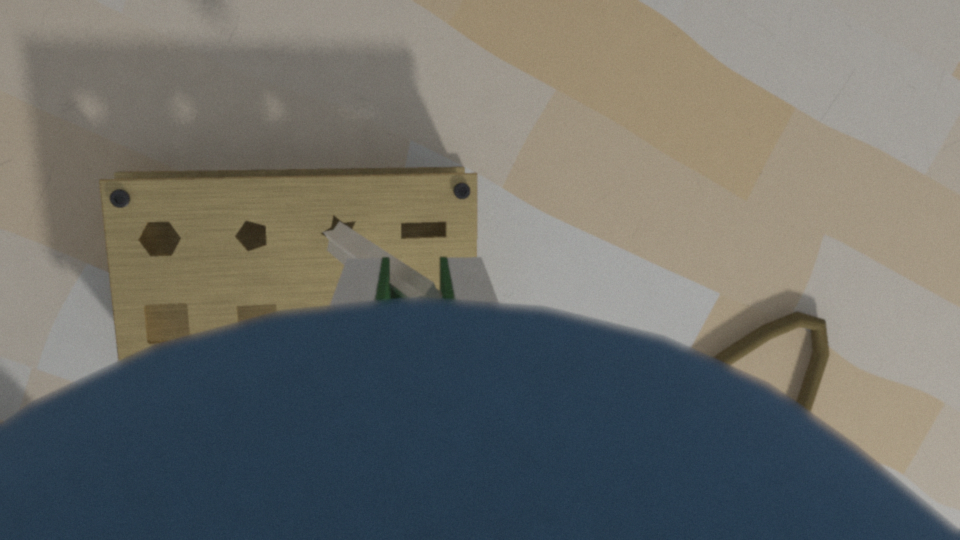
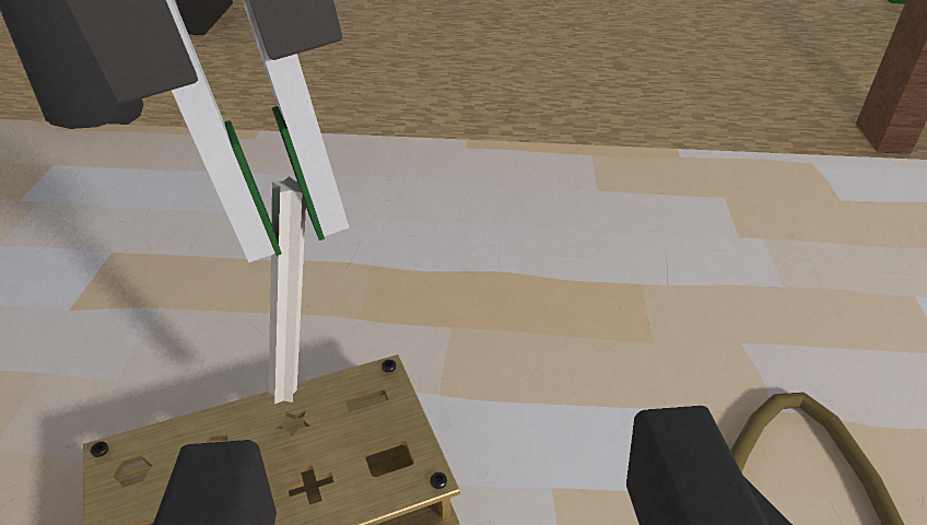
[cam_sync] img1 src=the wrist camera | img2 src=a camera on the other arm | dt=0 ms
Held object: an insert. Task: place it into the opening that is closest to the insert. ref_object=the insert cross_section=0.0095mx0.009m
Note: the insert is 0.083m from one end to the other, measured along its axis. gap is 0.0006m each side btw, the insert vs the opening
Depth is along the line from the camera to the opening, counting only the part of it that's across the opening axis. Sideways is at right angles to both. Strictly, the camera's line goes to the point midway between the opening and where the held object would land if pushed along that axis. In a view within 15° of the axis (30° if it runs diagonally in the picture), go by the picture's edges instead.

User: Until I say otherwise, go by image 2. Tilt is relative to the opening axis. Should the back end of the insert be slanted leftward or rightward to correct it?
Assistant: It should be slanted leftward.

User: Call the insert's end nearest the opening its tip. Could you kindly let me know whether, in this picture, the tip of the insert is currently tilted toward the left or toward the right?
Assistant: The tip is tilted toward the left.

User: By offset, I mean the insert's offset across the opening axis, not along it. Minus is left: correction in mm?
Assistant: 1.5 mm

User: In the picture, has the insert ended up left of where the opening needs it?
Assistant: Yes

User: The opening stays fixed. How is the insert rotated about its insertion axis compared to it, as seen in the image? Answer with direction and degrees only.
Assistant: clockwise 25.5 degrees

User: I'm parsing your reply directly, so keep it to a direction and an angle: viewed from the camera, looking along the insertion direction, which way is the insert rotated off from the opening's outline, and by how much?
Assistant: clockwise 25.5°

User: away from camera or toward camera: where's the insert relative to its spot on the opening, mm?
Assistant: away from camera, 1.2 mm

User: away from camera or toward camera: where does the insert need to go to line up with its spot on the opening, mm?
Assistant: toward camera, 1.2 mm

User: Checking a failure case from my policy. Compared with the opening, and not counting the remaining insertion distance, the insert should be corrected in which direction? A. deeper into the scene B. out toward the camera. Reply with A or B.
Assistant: B
